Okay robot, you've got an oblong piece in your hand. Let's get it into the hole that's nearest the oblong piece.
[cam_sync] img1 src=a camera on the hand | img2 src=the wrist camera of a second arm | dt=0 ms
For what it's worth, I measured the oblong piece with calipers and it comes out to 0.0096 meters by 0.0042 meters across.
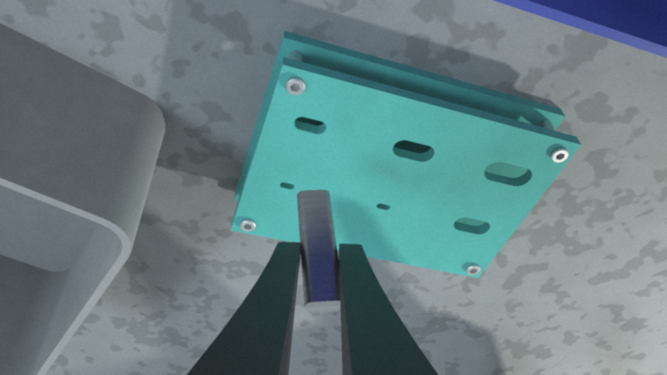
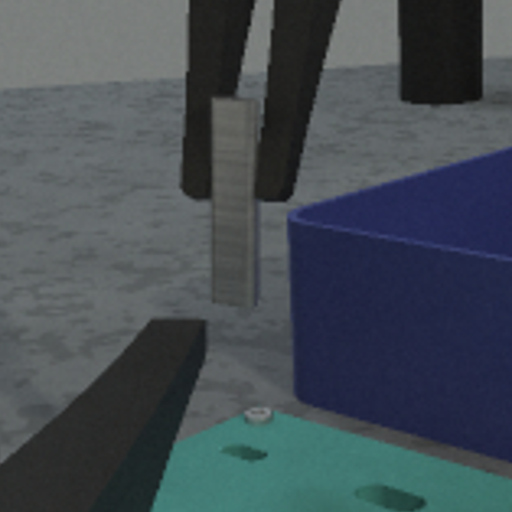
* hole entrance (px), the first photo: (310, 125)
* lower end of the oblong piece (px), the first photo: (313, 195)
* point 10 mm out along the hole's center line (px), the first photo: (310, 144)
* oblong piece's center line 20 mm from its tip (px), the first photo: (318, 246)
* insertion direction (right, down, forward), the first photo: [-0.04, -0.67, 0.74]
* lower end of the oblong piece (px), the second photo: (234, 302)
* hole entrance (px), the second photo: (243, 451)
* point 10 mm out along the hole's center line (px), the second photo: (241, 403)
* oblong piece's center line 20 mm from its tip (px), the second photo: (235, 200)
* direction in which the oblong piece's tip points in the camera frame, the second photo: [-0.04, 0.97, 0.23]
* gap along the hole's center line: 31.2 mm
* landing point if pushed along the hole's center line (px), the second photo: (242, 455)
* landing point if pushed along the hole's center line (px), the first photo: (311, 130)

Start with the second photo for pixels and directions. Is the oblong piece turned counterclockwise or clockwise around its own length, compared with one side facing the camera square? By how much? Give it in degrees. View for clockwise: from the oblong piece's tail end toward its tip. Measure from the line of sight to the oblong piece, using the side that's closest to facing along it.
Hard to tell from this view: probably between 44 deg clockwise and 14 deg clockwise. I'd look again from closer, or from another side.

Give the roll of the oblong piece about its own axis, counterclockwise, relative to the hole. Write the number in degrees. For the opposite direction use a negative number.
16

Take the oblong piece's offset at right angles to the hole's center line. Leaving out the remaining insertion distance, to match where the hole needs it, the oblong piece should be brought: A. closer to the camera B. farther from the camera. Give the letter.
B

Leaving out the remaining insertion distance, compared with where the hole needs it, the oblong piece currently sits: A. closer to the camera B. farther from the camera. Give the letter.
A

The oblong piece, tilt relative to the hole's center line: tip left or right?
left

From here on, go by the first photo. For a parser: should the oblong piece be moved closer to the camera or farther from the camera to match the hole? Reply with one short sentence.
It should be moved closer to the camera.

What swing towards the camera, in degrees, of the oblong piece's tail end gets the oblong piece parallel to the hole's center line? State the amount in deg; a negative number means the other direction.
-1
